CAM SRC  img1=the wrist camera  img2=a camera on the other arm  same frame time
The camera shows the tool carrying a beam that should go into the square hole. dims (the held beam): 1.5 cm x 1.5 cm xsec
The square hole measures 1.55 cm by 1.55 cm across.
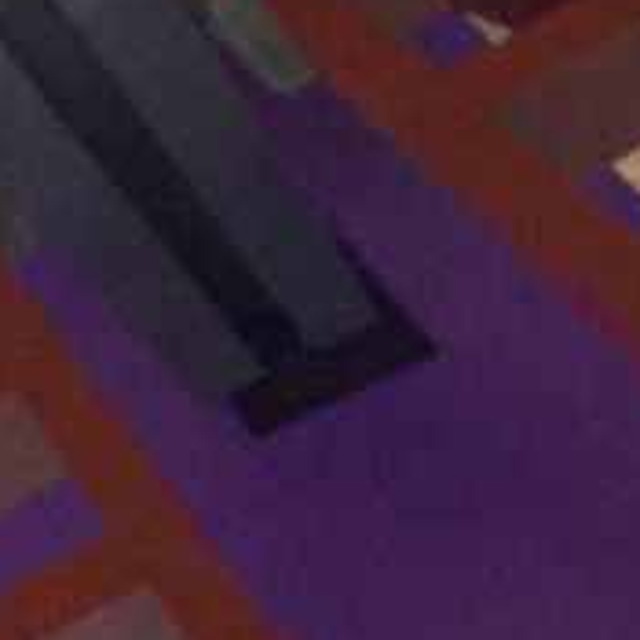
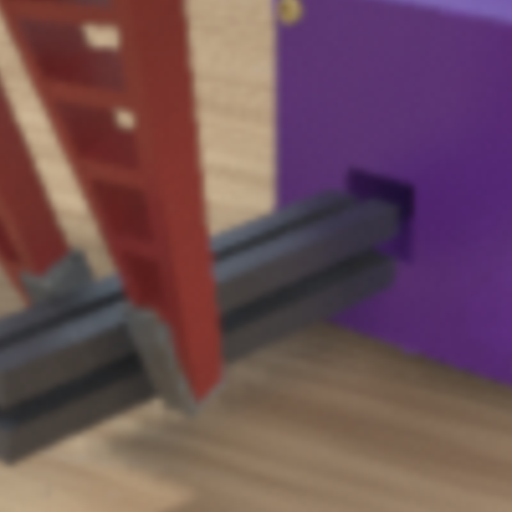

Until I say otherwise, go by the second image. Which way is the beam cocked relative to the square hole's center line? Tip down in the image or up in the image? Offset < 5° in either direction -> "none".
none
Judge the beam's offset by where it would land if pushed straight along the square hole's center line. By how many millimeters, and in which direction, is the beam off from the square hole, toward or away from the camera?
1 mm toward the camera
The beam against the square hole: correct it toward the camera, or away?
away
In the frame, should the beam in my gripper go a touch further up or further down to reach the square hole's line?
up
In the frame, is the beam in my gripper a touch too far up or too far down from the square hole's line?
down
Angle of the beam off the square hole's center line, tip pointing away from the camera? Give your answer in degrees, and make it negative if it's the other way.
0
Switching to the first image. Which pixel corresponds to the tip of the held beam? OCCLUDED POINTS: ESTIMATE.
(227, 282)
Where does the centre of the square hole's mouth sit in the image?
(281, 313)
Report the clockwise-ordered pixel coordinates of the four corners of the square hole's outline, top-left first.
(136, 277), (307, 190), (442, 352), (255, 440)
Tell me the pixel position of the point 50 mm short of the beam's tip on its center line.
(58, 64)
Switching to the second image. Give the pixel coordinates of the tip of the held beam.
(362, 236)
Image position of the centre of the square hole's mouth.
(379, 215)
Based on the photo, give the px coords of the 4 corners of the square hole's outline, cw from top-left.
(347, 165), (414, 184), (411, 265), (345, 244)
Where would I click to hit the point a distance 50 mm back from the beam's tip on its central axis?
(166, 321)
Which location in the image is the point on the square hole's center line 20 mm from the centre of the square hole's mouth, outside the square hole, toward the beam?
(309, 245)
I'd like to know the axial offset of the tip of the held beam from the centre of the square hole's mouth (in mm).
7 mm
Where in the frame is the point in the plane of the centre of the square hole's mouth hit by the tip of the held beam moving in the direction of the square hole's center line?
(387, 225)
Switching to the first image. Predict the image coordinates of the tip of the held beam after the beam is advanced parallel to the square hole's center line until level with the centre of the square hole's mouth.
(246, 307)
